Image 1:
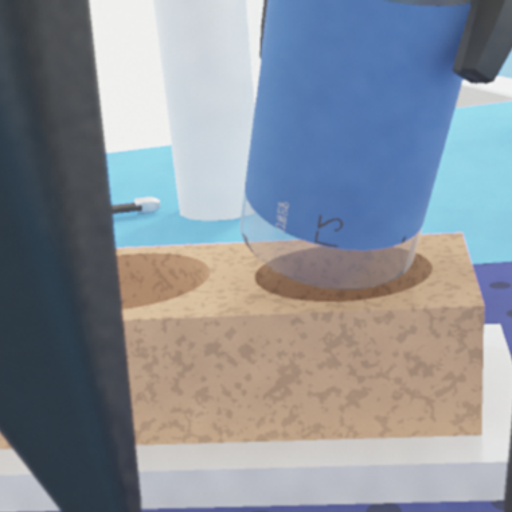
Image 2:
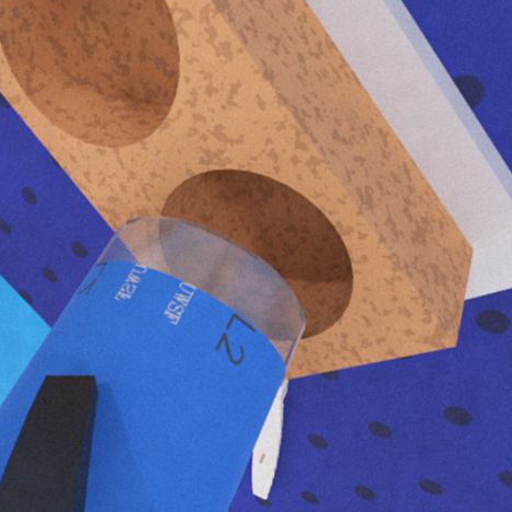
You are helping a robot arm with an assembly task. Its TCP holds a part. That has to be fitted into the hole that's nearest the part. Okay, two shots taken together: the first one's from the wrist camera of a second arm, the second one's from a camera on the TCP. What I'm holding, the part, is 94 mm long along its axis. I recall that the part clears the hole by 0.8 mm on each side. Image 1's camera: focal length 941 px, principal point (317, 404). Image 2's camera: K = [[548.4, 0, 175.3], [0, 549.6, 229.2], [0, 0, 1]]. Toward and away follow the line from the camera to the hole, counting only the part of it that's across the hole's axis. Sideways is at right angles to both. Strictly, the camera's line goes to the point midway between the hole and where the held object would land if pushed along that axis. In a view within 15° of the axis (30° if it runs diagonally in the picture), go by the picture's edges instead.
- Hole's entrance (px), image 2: (248, 261)
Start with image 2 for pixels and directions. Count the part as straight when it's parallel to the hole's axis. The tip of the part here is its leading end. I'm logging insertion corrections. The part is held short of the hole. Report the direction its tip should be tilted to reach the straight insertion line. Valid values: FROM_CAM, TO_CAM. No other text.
FROM_CAM
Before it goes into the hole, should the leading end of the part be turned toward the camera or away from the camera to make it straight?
away
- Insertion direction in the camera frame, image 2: [0.48, -0.54, 0.69]
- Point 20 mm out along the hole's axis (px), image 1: (339, 191)
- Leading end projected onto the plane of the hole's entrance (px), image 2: (226, 254)
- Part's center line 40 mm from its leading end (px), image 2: (111, 459)
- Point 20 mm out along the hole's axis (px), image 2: (207, 322)
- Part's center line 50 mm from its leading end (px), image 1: (367, 40)
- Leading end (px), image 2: (209, 277)
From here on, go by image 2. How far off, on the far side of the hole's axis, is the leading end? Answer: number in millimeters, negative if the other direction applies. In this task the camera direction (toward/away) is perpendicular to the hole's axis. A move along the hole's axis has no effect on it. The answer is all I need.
2.0
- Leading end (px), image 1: (326, 243)
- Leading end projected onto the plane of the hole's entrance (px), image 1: (328, 275)
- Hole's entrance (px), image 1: (343, 270)
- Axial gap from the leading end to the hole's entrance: 8.4 mm
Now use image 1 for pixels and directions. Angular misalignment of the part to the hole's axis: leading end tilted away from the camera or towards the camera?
Away
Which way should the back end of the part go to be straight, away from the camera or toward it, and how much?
Away from the camera, 15 degrees.
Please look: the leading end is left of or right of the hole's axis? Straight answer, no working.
Left
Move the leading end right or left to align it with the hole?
Right
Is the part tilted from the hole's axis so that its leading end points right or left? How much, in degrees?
Left, 13°
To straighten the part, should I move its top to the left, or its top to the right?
Top to the left
